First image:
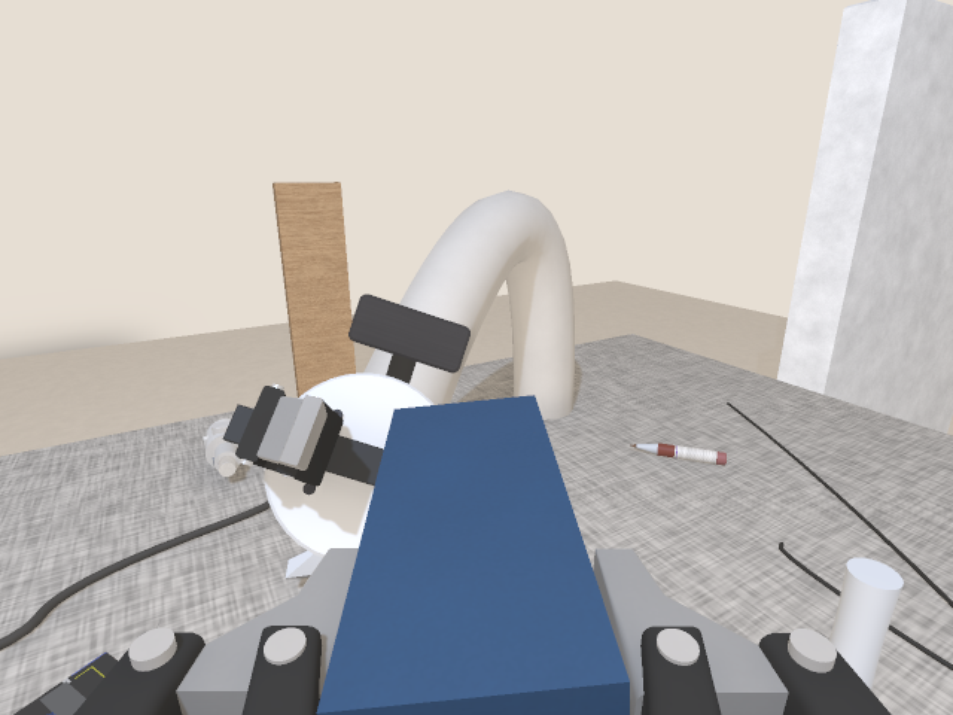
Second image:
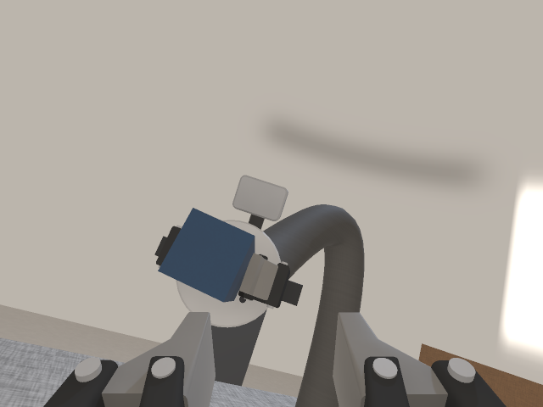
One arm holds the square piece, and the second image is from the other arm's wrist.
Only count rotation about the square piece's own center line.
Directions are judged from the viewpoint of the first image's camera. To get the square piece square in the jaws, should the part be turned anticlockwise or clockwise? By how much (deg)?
Clockwise, 5.2°
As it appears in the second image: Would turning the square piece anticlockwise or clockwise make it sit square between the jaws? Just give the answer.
Anticlockwise
